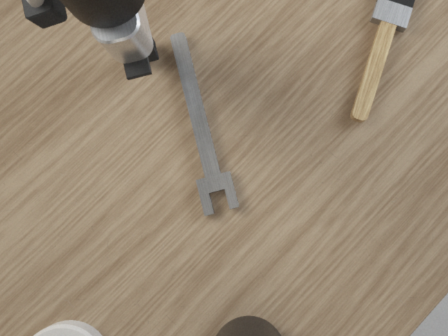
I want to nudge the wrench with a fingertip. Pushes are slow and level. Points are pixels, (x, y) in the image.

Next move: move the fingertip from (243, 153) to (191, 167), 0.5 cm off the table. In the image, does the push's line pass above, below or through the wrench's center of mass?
Below it

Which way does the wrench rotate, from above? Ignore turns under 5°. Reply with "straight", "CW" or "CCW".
CW
